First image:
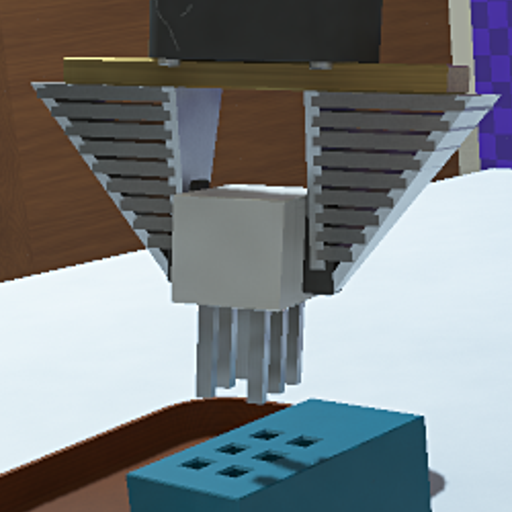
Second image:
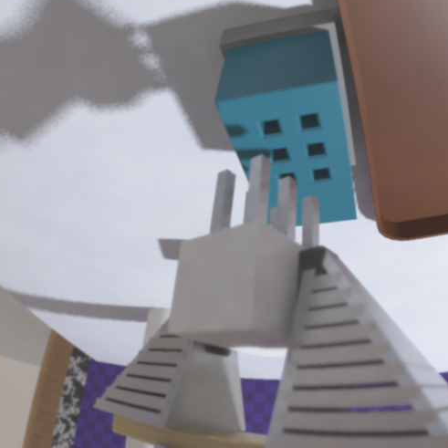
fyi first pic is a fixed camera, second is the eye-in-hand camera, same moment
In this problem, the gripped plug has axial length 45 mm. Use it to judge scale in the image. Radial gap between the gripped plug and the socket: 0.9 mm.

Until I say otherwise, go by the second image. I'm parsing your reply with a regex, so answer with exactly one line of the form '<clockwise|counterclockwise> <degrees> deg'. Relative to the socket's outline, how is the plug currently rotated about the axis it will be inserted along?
counterclockwise 23 deg
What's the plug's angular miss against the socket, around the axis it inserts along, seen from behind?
23 degrees counterclockwise
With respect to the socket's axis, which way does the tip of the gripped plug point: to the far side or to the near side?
near side
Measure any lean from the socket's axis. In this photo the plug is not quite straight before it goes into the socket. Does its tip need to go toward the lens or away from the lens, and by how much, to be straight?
Away from the lens, 9°
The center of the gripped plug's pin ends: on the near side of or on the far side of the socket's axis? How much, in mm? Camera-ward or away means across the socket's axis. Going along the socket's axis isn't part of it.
3.7 mm to the near side
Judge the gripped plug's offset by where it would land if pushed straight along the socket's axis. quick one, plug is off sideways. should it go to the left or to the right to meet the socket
to the right
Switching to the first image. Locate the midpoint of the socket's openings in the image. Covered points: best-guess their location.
(251, 452)
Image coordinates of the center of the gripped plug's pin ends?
(249, 389)
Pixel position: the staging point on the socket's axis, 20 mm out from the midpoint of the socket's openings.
(243, 370)
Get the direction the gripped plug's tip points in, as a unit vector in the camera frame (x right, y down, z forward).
[-0.02, 0.98, 0.20]
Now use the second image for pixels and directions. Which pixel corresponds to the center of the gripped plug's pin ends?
(270, 187)
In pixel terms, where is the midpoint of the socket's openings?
(297, 153)
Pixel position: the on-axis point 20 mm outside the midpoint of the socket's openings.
(297, 202)
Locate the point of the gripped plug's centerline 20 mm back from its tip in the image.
(266, 252)
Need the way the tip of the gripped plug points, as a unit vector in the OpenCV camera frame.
[0.07, -0.84, 0.54]
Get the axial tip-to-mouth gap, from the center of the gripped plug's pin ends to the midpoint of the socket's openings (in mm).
17.7
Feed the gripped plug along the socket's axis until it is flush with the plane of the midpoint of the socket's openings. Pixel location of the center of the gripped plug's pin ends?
(272, 144)
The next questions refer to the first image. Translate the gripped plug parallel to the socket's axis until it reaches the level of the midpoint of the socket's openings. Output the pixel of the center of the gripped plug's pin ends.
(257, 463)
